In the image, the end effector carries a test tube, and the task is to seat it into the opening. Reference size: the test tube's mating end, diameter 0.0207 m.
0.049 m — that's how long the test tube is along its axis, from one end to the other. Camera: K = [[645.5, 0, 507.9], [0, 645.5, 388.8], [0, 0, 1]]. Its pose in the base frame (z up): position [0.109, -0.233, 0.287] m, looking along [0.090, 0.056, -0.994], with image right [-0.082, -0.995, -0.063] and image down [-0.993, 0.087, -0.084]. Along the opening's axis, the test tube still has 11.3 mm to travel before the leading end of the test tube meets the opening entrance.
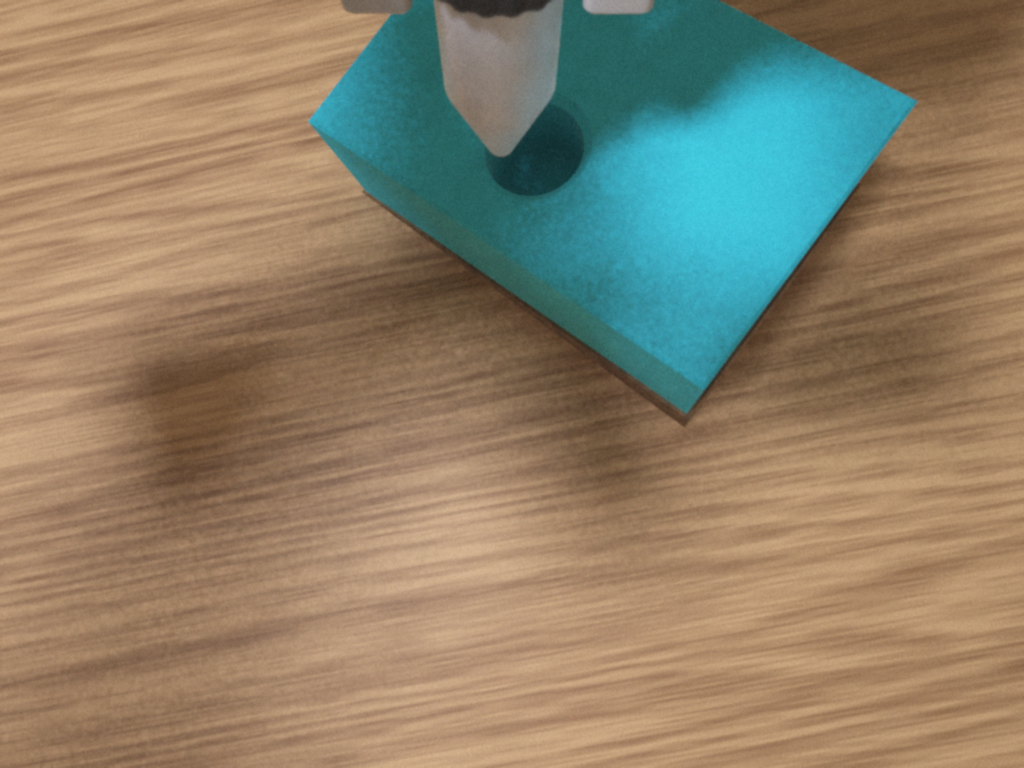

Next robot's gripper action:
Tilt the test tube's back end 12° to the left and 6° nearer to the camera, pivoting on its tip. Move the test tube 6.7 mm to the right and 4.9 mm further from the camera. Then slide it straight in.

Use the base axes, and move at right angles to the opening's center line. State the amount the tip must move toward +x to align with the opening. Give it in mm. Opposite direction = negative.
6.1

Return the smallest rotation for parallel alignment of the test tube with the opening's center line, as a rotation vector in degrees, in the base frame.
[-10, -8, 2]

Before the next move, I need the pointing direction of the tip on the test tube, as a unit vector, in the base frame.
[-0.23, 0.08, -0.97]

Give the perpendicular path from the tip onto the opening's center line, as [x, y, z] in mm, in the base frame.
[6.1, -5.7, 0.0]

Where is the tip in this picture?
(501, 146)

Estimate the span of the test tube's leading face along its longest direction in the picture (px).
24

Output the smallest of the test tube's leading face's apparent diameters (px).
20

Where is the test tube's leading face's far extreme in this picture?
(497, 136)

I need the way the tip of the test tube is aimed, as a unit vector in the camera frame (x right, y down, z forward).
[0.00, 0.31, 0.95]

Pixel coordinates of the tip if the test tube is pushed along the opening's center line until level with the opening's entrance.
(510, 172)

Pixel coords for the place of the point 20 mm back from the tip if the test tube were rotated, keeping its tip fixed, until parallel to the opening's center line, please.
(480, 87)
